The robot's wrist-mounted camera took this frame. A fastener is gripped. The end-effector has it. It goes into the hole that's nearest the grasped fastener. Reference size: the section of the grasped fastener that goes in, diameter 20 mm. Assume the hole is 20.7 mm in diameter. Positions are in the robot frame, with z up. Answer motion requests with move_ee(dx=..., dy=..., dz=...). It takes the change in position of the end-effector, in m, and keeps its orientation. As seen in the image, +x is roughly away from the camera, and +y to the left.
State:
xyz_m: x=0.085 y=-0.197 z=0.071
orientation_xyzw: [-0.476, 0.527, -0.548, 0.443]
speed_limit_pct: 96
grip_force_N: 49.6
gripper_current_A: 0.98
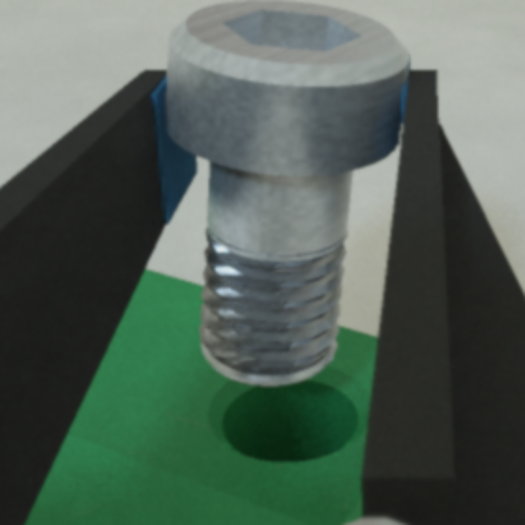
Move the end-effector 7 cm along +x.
move_ee(dx=0.070, dy=0.000, dz=0.000)
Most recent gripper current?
0.98 A
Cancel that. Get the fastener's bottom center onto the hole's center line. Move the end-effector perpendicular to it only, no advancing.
move_ee(dx=0.002, dy=-0.003, dz=0.000)
